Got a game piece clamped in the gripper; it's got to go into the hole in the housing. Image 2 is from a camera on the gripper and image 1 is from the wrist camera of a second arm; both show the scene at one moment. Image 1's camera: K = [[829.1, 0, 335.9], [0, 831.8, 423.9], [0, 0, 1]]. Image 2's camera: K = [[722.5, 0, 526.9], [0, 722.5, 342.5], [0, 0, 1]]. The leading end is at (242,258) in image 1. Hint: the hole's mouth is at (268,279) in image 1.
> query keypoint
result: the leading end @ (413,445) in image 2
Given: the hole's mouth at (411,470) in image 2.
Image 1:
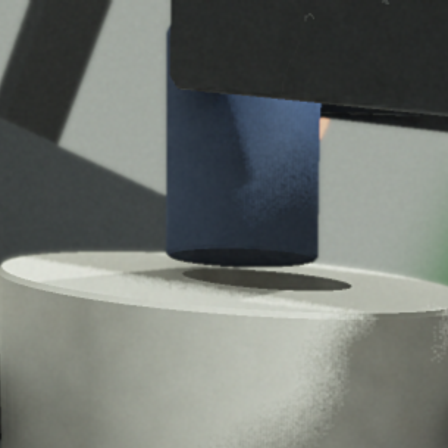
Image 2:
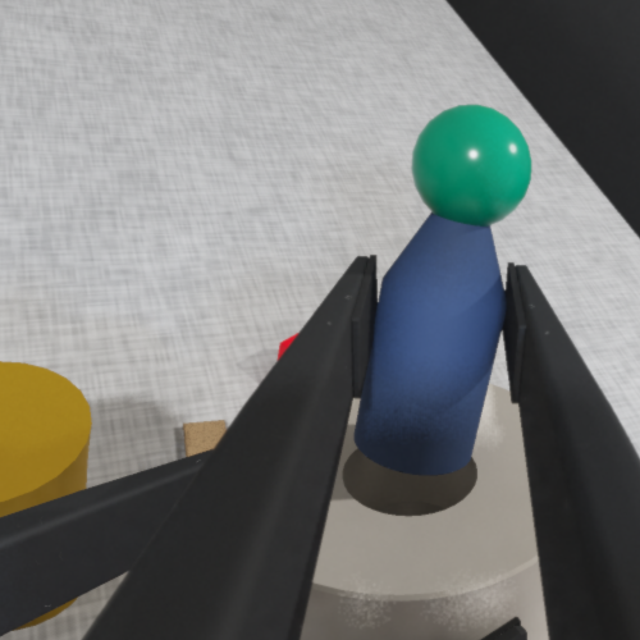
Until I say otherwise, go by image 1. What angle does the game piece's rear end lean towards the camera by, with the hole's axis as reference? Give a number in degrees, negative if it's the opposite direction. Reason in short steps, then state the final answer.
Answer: If it were straight, the game piece would be seen about 85° from end-on
It's seen about 97° from end-on
Its rear end leans 97 - 85 = 12° further from the camera, so its leading end points nearer to the camera
=> -12
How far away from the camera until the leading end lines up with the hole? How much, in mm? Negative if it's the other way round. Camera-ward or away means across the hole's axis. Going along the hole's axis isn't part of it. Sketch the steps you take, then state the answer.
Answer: Image 1: leading end at (242,258), hole at (268,279)
Image 2: leading end at (413,445), hole at (411,470)
Let g be the gap along the axis, d the offset away from image 1's camera, and s the offset to the right in image 1
s ≈ -4.3 mm
In image 1 it looks 3.0 mm out along the axis: 0.99 g + 0.11 d = 3.0
In image 2 it looks 0.3 mm across the axis (right is positive): 0.88 d + 0.47 s = 0.3
Solving: g = 2.7 mm, d = 2.6 mm
=> -2.6
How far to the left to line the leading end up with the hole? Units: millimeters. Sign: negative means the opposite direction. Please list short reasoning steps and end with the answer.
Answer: Leading end at (242,258), hole at (268,279)
Gap along the axis ≈ 2.7 mm
Pushed straight in, it lands at (242,275)
Its miss has a component of 26.3 px to the left
Scale that way ≈ 6.06 px/mm
Offset = 26.3 / 6.06 = 4.3 mm
=> -4.3
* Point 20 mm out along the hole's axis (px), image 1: (275,151)
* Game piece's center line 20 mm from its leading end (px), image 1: (243,135)
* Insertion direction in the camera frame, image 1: [-0.08, 0.96, 0.27]
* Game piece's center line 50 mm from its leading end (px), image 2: (461,216)
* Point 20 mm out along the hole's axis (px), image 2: (413,389)
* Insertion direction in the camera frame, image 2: [-0.09, 0.88, 0.46]
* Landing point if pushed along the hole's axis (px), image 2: (413,456)
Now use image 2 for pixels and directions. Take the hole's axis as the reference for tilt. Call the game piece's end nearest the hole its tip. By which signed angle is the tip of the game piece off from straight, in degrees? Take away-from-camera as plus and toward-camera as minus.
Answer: -8°
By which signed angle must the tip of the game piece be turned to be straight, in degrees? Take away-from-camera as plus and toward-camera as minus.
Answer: +8°
